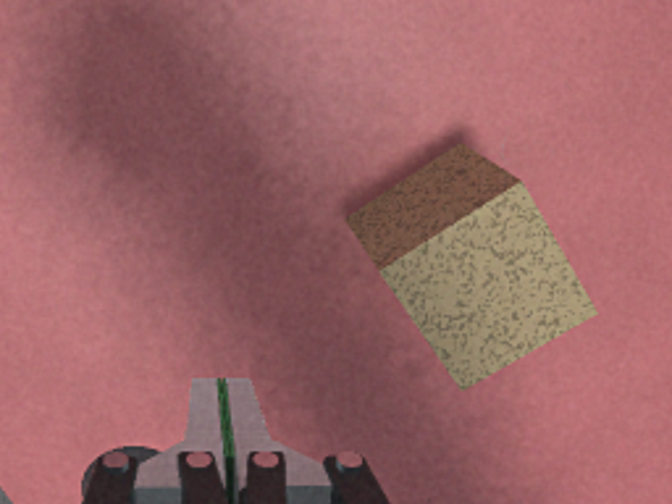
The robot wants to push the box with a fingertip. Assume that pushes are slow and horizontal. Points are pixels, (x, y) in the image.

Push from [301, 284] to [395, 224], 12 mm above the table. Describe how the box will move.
It slides, and turns clockwise by about 40° (seen from above).
